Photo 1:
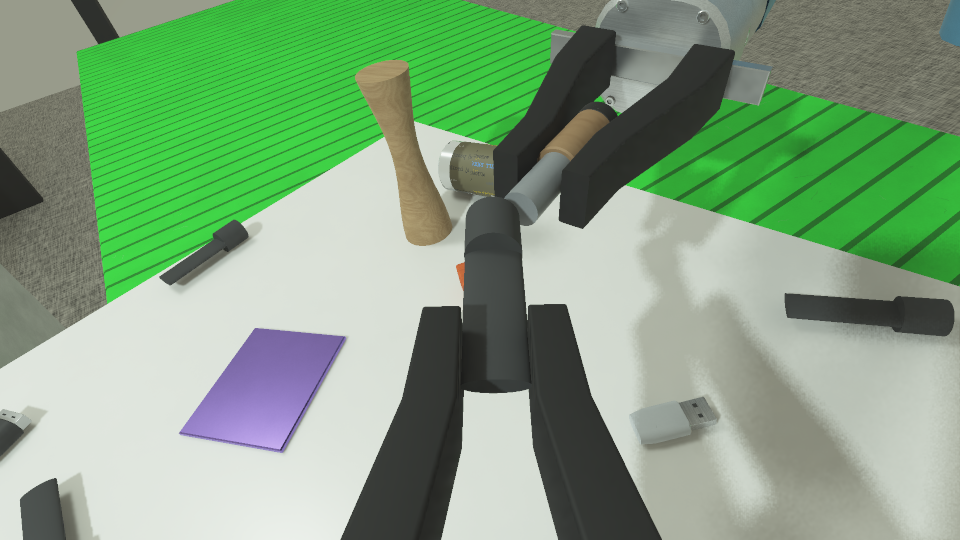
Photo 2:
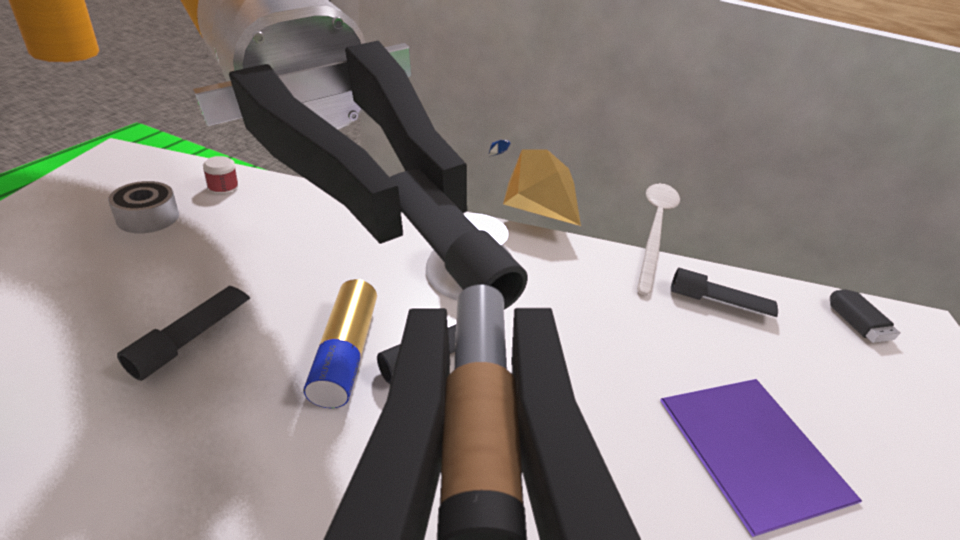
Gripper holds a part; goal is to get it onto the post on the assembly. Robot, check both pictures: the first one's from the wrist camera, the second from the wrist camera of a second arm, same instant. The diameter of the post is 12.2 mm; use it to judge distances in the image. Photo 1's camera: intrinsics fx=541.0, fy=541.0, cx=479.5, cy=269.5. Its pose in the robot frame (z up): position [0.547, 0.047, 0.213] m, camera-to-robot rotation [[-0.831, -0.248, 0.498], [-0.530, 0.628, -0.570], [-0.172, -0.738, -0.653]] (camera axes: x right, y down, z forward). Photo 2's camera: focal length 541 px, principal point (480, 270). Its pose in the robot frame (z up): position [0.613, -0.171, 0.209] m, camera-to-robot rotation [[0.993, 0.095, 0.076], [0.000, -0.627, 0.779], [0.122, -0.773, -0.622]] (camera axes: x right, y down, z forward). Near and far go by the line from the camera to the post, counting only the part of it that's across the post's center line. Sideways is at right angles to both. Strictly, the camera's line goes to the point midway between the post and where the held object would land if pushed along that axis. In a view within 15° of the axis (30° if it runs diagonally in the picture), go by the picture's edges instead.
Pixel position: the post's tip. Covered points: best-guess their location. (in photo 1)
(520, 209)

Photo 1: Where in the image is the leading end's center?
(492, 218)

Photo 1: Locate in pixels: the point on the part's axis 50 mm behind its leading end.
(495, 340)

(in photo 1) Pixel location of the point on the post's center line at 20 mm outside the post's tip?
(486, 246)

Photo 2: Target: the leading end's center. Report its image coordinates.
(503, 291)

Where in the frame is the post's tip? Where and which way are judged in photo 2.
(480, 302)

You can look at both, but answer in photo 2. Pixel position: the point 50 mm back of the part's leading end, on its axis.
(419, 198)

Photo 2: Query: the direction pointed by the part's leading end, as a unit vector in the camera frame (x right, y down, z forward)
[0.53, 0.59, -0.61]

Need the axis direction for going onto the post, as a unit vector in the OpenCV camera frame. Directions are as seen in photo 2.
[0.00, 0.65, -0.76]

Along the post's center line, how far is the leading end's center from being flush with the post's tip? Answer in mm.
6.1 mm

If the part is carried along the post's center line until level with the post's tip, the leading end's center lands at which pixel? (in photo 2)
(504, 307)

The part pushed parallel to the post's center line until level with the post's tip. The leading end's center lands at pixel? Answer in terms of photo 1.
(502, 208)

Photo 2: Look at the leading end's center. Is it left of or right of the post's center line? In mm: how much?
Right, 6.3 mm

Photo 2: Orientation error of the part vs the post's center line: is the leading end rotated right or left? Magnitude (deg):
Right, 32°

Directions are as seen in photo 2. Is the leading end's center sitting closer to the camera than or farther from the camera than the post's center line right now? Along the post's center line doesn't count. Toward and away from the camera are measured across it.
Farther

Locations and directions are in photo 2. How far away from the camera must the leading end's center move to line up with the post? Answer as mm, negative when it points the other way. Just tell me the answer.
-2.0

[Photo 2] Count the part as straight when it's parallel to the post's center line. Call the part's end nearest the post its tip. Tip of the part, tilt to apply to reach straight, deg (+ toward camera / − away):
4°

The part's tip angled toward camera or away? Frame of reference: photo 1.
away
